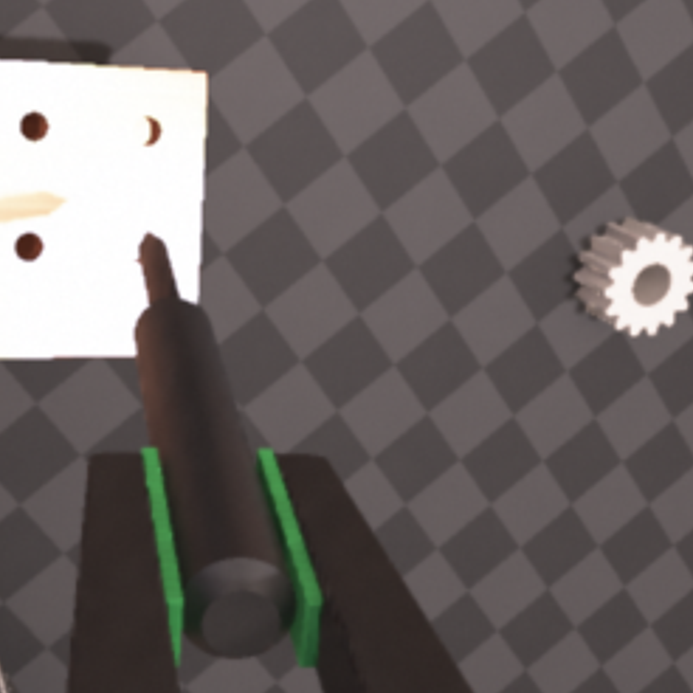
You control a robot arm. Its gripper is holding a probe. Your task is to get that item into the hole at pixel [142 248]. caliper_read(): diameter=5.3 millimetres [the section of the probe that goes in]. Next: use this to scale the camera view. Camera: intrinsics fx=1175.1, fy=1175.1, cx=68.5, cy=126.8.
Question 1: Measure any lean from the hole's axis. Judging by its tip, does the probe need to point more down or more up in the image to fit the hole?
down
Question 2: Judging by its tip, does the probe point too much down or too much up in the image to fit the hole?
up
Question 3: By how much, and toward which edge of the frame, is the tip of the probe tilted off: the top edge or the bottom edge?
19° toward the top edge
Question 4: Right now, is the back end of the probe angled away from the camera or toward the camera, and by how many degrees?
Toward the camera, 9 degrees
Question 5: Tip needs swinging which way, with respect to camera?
Toward the camera.
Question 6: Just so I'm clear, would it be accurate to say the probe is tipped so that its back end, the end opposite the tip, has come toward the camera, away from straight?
Yes
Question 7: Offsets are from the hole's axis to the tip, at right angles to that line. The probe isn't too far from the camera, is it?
No, it isn't.
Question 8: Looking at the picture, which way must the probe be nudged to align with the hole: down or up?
Down
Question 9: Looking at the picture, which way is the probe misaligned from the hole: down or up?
Up
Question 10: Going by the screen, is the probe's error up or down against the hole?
The error is up on the screen.
